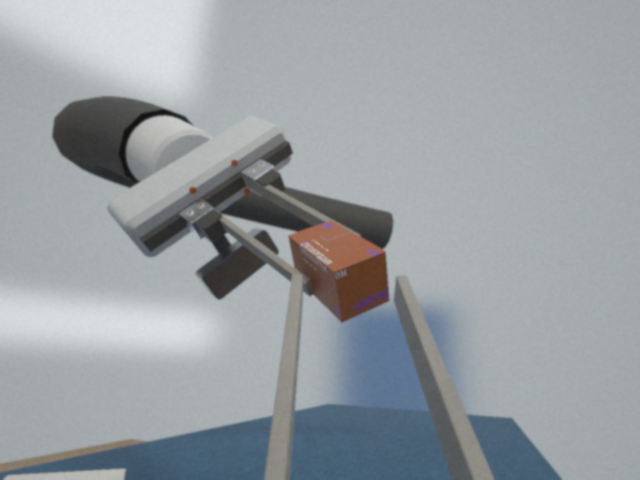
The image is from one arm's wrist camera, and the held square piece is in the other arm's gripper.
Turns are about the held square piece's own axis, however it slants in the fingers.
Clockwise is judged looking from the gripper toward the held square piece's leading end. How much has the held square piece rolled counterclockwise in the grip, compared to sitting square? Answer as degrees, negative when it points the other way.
16.4
